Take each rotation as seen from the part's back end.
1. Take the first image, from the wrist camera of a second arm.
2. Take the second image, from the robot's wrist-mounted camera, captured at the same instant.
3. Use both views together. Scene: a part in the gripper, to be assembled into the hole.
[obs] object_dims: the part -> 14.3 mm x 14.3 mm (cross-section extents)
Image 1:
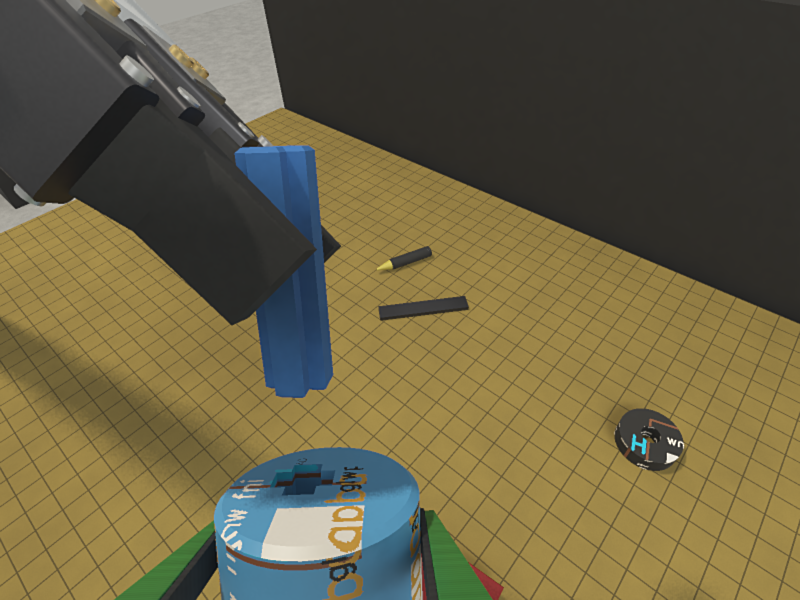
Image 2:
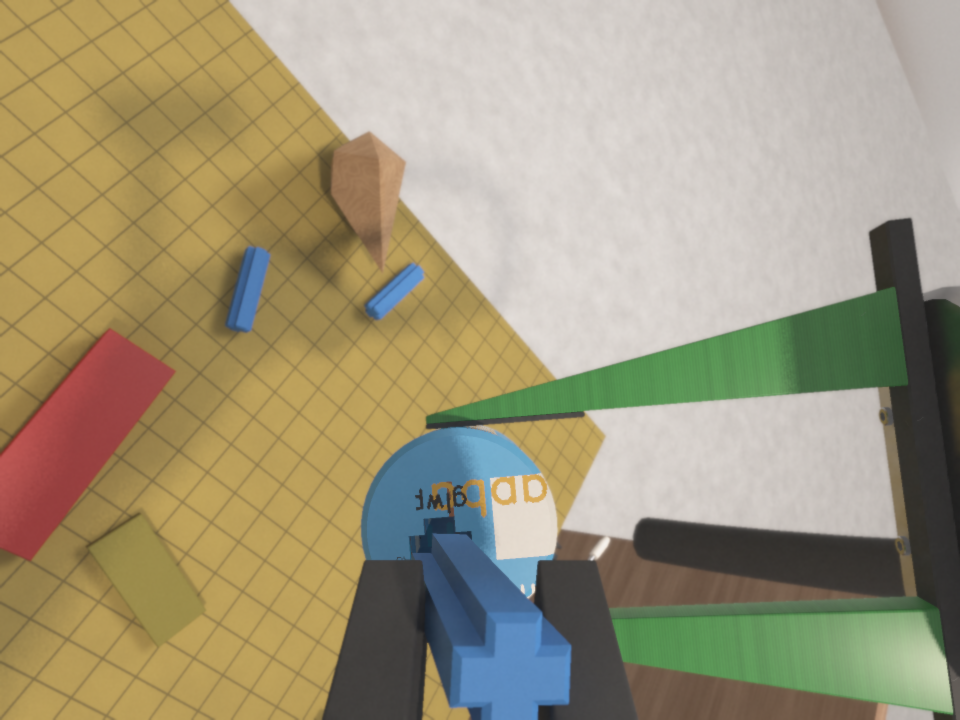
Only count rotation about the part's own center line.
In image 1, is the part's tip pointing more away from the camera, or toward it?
away

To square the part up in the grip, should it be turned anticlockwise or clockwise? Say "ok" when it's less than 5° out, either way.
ok
